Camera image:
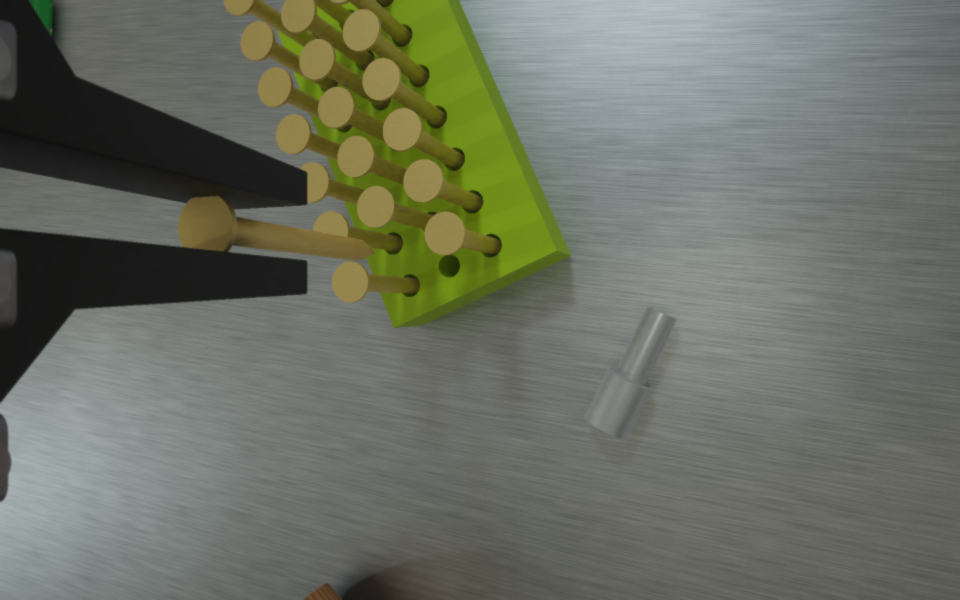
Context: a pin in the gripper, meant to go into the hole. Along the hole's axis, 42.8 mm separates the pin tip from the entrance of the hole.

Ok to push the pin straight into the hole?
Yes. It's lined up and straight, so slide it straight in.
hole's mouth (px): [449, 266]
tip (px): [373, 252]
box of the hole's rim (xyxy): [438, 254, 460, 277]
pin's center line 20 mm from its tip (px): [320, 244]
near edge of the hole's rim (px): [459, 267]
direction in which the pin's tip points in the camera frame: [0.33, 0.00, 0.94]
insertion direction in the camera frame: [0.33, 0.00, 0.94]
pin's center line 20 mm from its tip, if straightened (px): [320, 244]
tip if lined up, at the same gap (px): [373, 255]
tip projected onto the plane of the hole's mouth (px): [449, 264]
